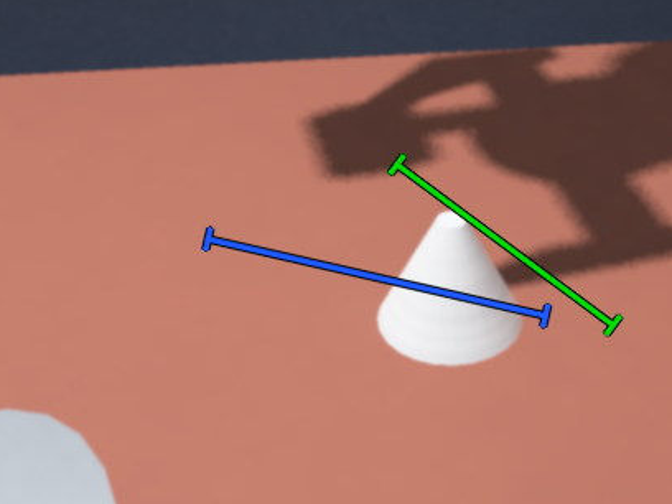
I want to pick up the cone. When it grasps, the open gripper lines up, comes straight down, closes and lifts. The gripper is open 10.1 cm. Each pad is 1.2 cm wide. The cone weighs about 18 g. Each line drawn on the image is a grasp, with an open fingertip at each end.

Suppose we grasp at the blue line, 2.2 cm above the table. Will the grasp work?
No
